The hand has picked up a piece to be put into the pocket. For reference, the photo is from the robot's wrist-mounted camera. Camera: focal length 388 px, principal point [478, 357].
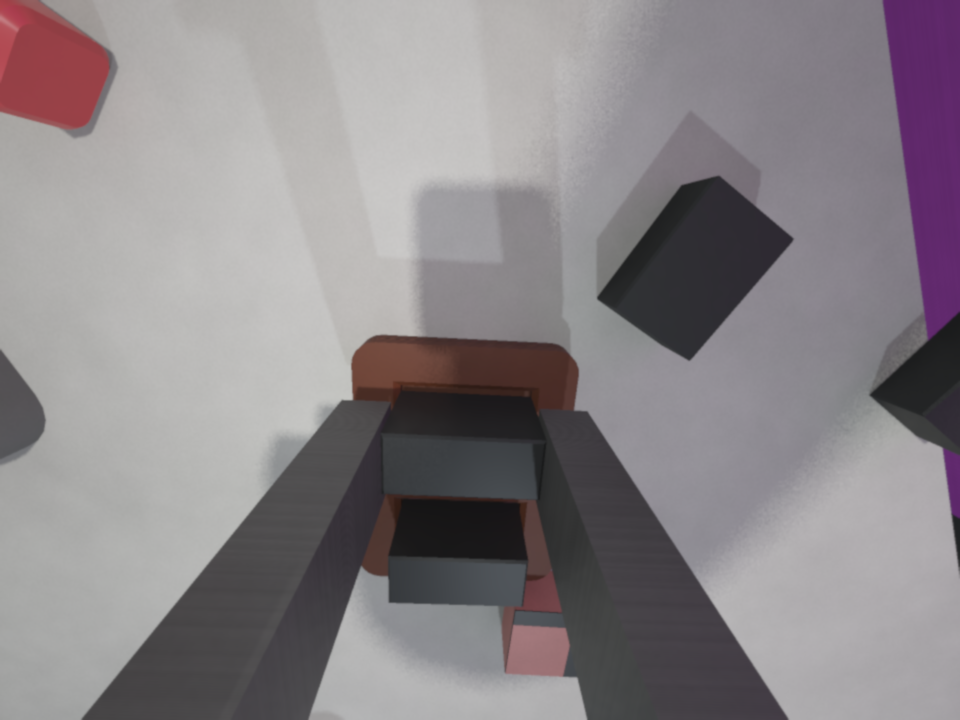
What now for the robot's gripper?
It's lined up and straight, so push it straight in.
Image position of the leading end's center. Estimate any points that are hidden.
[465, 417]
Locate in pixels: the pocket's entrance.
[465, 417]
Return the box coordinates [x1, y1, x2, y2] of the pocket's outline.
[399, 387, 533, 446]
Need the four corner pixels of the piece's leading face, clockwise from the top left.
[403, 391], [528, 397], [523, 442], [403, 437]
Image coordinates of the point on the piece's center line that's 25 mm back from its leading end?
[462, 459]
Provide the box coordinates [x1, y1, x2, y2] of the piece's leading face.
[403, 391, 528, 442]
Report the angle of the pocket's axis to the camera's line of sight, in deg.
25.8°
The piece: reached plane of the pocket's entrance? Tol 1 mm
Yes
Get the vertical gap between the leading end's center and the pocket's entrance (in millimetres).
0.3 mm
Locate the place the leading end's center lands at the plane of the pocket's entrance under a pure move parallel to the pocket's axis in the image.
[465, 417]
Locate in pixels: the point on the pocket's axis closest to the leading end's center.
[465, 417]
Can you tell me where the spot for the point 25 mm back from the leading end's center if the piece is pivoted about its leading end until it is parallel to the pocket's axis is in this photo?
[463, 459]
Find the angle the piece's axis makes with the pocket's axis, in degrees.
0.3°
